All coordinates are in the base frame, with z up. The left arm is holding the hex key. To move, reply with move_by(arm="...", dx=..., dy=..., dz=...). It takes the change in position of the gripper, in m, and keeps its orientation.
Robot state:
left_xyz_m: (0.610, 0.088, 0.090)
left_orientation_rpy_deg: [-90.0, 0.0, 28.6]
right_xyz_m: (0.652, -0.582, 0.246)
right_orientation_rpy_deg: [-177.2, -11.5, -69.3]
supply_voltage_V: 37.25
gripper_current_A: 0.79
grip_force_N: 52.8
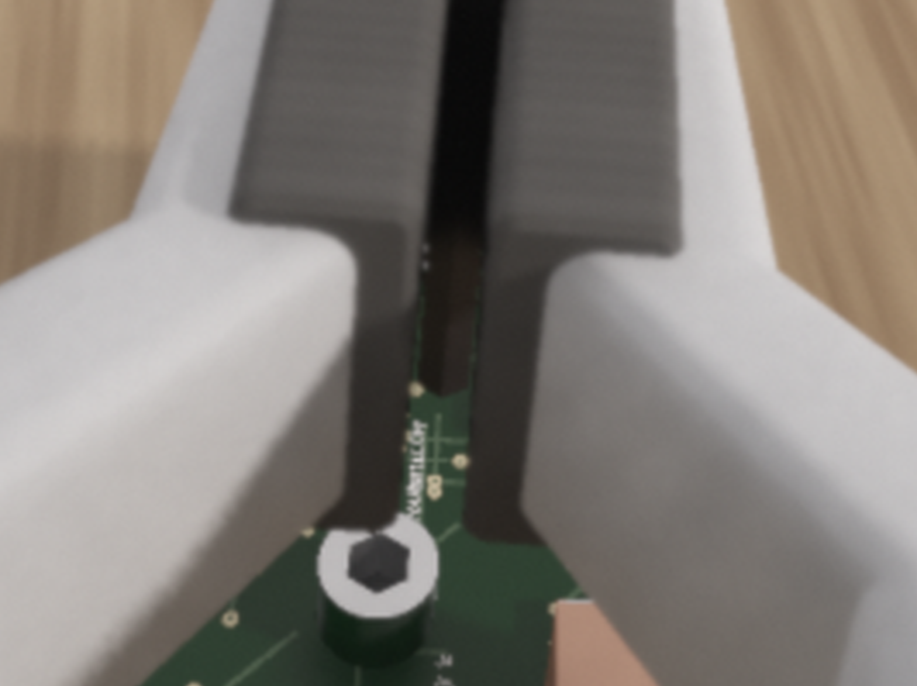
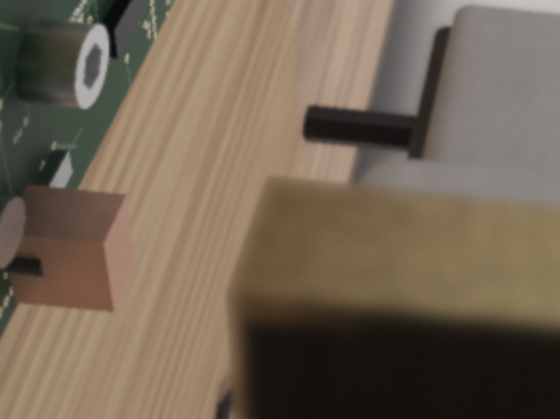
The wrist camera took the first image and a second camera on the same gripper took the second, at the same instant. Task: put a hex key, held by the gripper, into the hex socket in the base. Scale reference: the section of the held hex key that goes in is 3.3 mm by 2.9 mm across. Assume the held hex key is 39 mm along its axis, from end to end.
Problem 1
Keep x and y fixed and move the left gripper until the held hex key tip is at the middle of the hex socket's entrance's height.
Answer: move_by(arm="left", dx=0.000, dy=0.000, dz=-0.018)

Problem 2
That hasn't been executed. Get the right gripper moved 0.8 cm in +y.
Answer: move_by(arm="right", dx=0.000, dy=0.008, dz=0.000)
